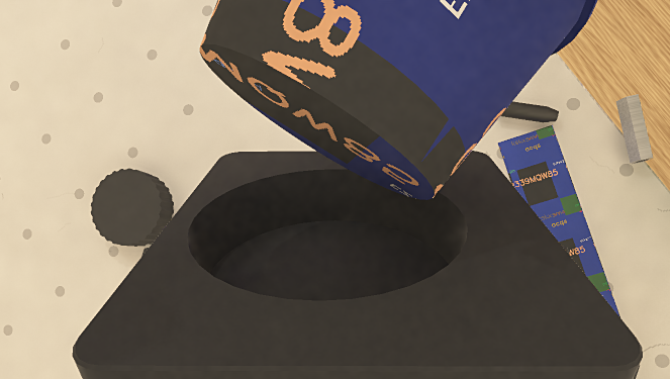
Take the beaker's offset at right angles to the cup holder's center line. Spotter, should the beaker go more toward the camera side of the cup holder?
No

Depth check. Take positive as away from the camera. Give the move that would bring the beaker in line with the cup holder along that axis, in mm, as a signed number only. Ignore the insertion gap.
+4.4

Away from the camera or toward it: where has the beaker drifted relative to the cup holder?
Toward it

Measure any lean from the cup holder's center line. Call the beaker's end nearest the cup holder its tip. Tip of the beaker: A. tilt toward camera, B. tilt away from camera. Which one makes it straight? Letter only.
B

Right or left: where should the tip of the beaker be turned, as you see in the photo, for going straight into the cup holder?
right

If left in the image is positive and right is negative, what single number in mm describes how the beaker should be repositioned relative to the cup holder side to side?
-1.2 mm

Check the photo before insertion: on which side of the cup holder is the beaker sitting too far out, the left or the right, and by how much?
The left, 1.2 mm
